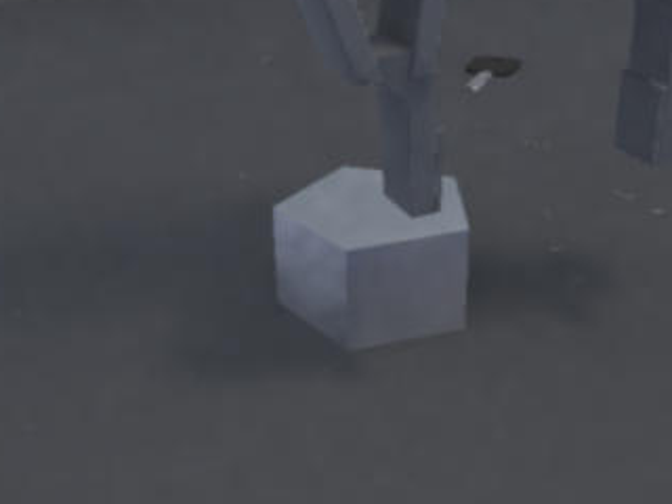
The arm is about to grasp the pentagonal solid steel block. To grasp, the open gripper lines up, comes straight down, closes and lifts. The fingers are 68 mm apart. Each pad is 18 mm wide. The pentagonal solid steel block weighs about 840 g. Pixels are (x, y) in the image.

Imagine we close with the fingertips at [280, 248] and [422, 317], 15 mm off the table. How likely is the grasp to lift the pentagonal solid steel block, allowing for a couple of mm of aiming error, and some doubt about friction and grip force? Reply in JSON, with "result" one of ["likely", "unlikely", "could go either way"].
{"result": "could go either way"}
